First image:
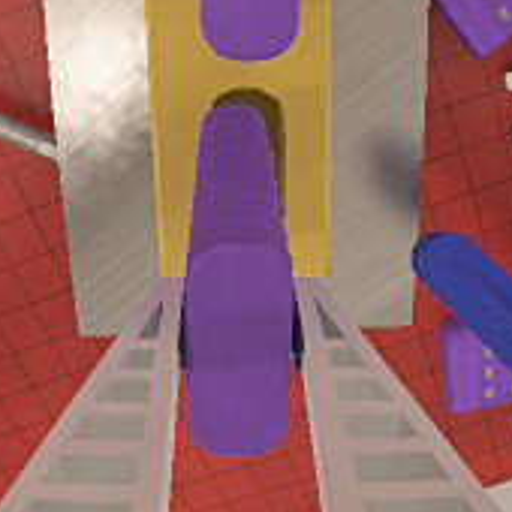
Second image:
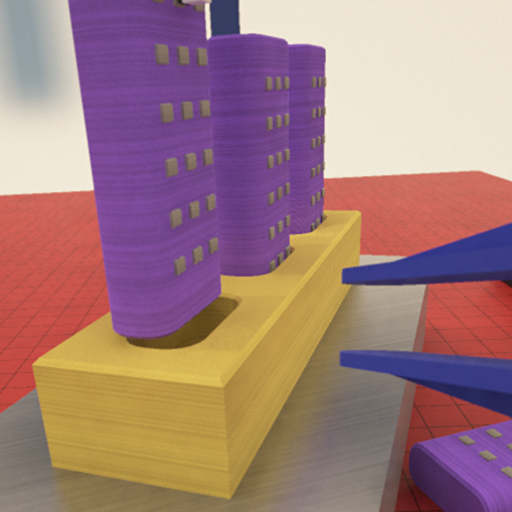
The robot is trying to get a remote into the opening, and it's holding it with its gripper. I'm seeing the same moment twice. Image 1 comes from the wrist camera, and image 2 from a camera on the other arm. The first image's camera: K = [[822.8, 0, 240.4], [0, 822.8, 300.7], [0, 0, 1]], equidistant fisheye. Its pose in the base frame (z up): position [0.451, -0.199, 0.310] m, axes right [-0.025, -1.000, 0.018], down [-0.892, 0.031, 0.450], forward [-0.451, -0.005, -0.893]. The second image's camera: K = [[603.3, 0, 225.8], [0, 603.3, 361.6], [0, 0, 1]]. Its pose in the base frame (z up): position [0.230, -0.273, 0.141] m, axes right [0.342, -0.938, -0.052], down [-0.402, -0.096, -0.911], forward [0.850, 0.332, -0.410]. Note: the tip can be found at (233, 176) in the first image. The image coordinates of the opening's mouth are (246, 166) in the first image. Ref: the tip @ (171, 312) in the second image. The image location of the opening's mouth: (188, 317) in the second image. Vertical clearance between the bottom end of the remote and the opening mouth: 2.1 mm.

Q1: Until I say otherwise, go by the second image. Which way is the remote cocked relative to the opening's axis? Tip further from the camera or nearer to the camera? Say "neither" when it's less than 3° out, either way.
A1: neither

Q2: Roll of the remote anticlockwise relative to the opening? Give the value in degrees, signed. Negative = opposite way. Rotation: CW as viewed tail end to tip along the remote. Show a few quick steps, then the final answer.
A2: Across its tip, its midline runs from (146, 309) to (197, 314)
Matched to the opening, that would run from (146, 310) to (197, 314)
So it's rolled about 2° clockwise
Answer: -2

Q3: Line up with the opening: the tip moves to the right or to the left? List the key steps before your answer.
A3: Tip at (171, 312), opening at (188, 317)
Gap along the axis ≈ 2.1 mm
Pushed straight in, it lands at (172, 318)
Its miss has a component of 16.2 px to the left
Scale that way ≈ 3.48 px/mm
Offset = 16.2 / 3.48 = 4.7 mm
Answer: Right

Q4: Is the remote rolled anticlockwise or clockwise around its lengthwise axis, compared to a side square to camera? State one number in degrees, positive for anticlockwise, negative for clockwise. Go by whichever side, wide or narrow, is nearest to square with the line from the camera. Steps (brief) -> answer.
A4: Across its tip, its midline runs from (146, 309) to (197, 314)
Square to the camera, that would run from (142, 314) to (199, 309)
So it's rolled about 28° clockwise
Answer: -28

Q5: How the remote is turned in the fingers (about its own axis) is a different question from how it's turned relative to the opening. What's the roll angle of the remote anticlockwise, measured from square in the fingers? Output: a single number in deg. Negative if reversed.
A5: 0
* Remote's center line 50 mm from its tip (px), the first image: (235, 243)
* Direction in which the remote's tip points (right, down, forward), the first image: [-0.02, -0.45, 0.89]
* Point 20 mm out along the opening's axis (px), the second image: (182, 248)
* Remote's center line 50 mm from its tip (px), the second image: (153, 125)
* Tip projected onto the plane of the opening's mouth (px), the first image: (233, 174)
